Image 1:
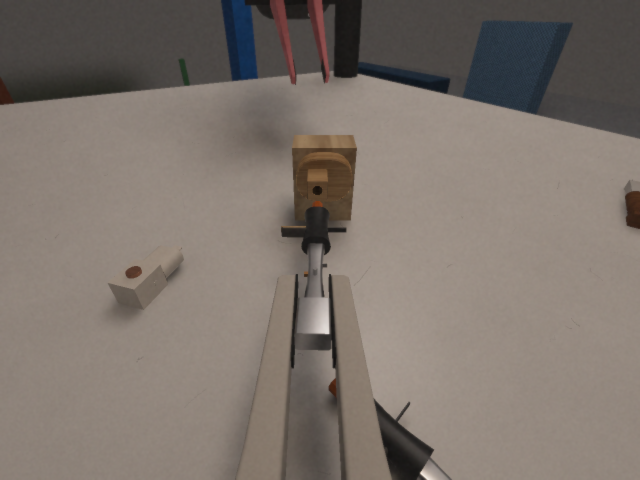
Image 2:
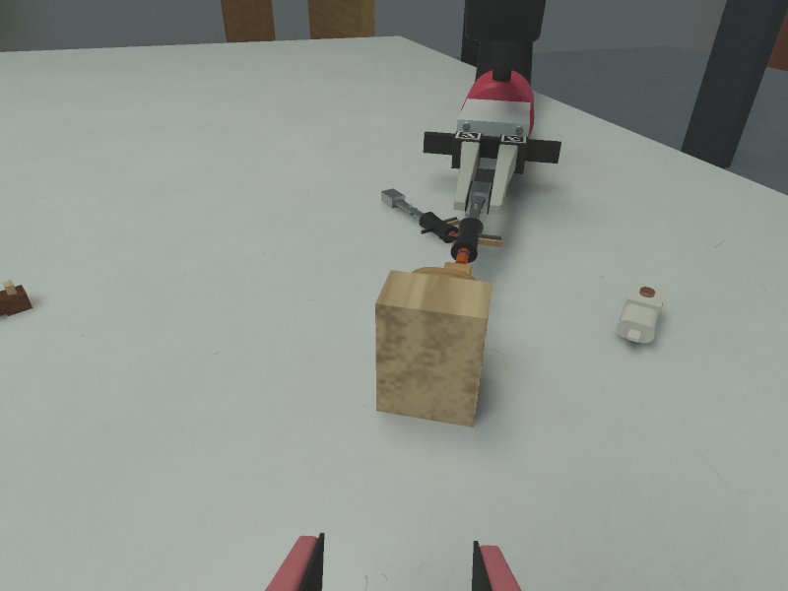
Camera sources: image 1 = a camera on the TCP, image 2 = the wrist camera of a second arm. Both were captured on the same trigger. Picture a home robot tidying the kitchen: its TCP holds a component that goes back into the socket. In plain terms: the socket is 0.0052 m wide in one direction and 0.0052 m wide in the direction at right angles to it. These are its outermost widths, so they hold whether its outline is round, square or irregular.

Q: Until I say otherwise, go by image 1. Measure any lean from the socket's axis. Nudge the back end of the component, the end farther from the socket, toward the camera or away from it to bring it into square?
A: Away from it
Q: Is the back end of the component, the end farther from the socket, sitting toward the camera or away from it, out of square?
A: Toward the camera
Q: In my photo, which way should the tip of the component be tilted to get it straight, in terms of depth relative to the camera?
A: Toward the camera
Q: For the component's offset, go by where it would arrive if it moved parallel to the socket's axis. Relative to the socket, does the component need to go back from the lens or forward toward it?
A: Forward toward the lens, 2.0 mm.
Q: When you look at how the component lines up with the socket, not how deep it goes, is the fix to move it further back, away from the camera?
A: No
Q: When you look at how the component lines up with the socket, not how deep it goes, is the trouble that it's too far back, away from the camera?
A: Yes
